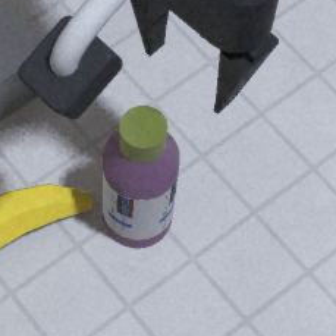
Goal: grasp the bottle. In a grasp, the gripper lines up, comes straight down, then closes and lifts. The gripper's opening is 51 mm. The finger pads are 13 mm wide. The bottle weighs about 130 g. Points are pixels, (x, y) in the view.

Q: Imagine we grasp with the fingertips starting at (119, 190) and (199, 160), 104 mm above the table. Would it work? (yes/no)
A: no
